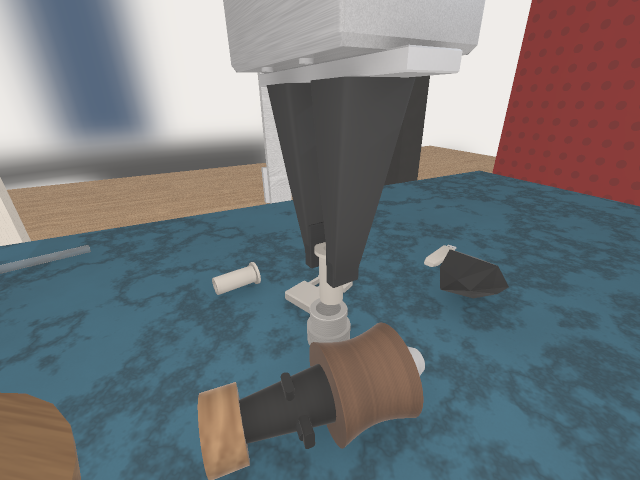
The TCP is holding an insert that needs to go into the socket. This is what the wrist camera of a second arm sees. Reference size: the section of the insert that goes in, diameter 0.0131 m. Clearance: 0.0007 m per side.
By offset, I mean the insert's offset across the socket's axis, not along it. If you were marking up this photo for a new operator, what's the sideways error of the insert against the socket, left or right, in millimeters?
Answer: Right, 1.6 mm
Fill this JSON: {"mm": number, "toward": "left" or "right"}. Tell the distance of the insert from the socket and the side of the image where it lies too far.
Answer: {"mm": 1.6, "toward": "right"}
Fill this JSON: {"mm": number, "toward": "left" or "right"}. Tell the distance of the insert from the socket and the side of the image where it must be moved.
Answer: {"mm": 1.6, "toward": "left"}
